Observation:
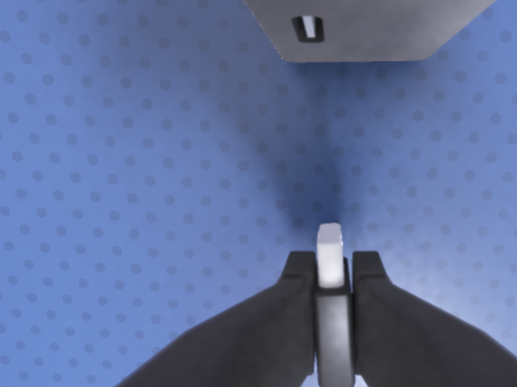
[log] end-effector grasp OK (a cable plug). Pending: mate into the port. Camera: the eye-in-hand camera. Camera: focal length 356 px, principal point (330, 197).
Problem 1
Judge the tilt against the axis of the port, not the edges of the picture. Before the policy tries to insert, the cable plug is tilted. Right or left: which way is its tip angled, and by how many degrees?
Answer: Left, 2 degrees

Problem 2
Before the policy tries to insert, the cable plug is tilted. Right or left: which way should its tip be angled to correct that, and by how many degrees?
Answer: Right, 2 degrees
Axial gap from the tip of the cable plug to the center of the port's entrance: 45 mm
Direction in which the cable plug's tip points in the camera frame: [-0.05, -0.99, -0.16]

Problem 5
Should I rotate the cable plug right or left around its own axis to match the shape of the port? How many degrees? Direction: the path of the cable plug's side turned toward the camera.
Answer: 0°
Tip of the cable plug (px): (329, 232)

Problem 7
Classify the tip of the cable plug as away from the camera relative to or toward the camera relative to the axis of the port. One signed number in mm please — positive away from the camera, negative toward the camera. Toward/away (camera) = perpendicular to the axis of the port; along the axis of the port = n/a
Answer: 1
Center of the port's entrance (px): (309, 31)
